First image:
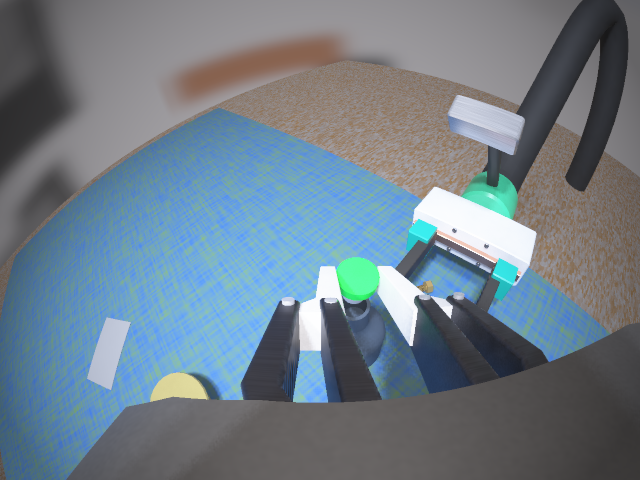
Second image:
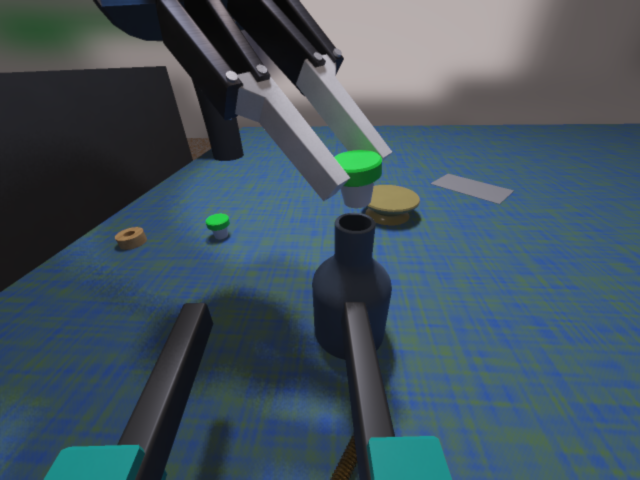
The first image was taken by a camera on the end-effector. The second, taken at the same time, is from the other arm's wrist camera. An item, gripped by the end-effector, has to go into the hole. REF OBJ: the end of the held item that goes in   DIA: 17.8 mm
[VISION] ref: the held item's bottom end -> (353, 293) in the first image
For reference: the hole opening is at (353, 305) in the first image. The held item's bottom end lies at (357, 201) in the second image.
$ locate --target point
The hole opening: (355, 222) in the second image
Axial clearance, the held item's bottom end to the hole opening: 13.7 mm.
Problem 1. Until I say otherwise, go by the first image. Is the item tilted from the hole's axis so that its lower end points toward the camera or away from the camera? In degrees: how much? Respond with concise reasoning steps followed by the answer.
Lower end at (353, 293)
20 mm back along its center line: (357, 277)
If it were straight, that would be at (353, 276)
The difference has a component of 0.6 px toward the camera
At about 1.49 px/mm, that's 0.6 / 1.49 = 0.4 mm
Its tail end leans asin(0.4 / 20) = 1° that way, so its lower end points away from the camera
Final answer: Away, 1 degree
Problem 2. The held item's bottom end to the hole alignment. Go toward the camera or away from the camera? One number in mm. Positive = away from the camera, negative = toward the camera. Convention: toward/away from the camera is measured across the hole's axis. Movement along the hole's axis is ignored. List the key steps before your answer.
The first image: lower end at (353, 293), hole at (353, 305)
The second image: lower end at (357, 201), hole at (355, 222)
Let g be the gap along the axis, d the offset away from the first image's camera, and s the offset to the right in the first image
s ≈ 0.4 mm
In the first image it looks 7.1 mm out along the axis: 0.44 g + 0.9 d = 7.1
In the second image it looks 11.3 mm out along the axis: 0.86 g - 0.33 d - 0.4 s = 11.3
Solving: g = 13.8 mm, d = 1.2 mm
Final answer: -1.2
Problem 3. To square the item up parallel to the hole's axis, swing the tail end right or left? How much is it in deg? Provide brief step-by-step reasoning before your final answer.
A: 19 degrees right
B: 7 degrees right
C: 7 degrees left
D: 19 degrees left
Lower end at (353, 293)
20 mm back along its center line: (357, 277)
If it were straight, that would be at (353, 276)
The difference has a component of 4.3 px right
At about 1.76 px/mm, that's 4.3 / 1.76 = 2.4 mm
Its tail end leans asin(2.4 / 20) = 7° that way, so its lower end points left
Final answer: C
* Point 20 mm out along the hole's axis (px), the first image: (352, 290)
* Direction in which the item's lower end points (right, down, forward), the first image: [0.00, 0.63, 0.77]
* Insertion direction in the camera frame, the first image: [0.12, 0.65, 0.75]
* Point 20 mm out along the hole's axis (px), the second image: (357, 189)
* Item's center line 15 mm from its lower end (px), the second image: (356, 174)
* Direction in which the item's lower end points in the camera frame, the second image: [0.13, 0.79, 0.60]
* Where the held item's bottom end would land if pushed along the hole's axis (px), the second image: (356, 223)
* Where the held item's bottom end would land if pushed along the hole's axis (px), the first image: (354, 303)
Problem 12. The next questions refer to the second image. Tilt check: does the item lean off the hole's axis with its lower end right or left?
Right
